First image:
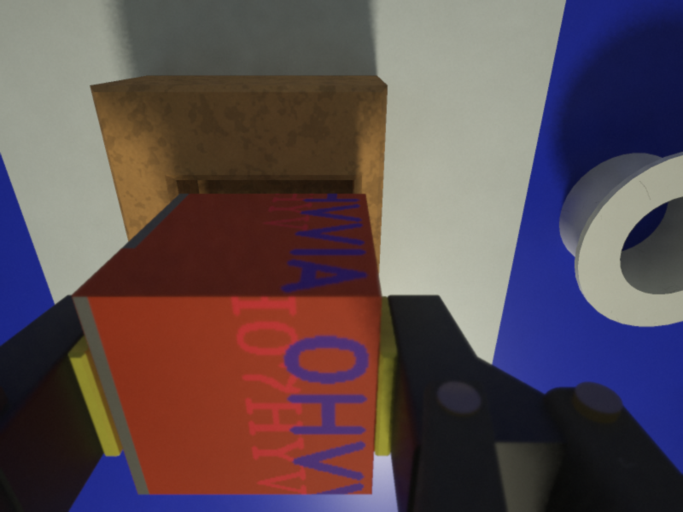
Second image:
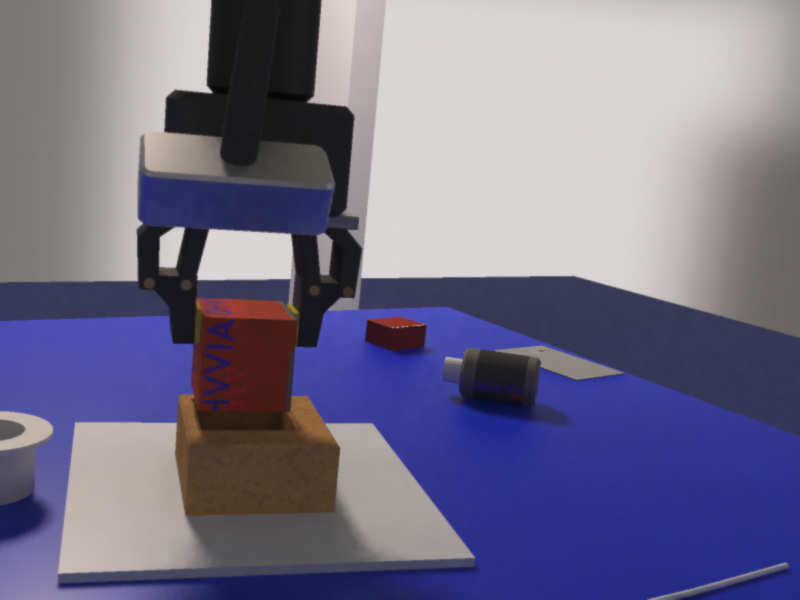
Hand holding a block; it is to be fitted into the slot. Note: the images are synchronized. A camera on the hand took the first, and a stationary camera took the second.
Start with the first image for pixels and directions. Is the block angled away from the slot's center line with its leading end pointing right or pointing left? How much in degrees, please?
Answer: 0 degrees
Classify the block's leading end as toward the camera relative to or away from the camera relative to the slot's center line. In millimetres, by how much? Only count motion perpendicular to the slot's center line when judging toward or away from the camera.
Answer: 1.7 mm toward
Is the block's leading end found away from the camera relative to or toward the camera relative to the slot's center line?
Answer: Toward
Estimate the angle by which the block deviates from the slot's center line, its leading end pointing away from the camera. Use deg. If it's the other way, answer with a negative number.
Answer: 0
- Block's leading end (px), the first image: (278, 274)
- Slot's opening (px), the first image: (270, 262)
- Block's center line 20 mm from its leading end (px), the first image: (265, 325)
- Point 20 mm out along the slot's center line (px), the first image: (256, 306)
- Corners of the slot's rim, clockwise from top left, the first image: (173, 182), (354, 182), (352, 329), (200, 329)
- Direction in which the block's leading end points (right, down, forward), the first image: [0.00, -0.45, 0.89]
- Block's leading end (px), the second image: (239, 397)
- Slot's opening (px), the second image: (244, 414)
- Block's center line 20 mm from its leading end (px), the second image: (242, 355)
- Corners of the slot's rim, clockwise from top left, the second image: (194, 399), (283, 400), (298, 429), (202, 429)
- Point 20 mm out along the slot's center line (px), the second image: (247, 371)
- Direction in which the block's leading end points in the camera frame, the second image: [-0.10, 0.98, 0.19]
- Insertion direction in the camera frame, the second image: [-0.10, 0.98, 0.19]
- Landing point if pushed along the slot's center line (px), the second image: (238, 414)
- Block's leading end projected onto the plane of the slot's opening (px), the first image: (282, 259)
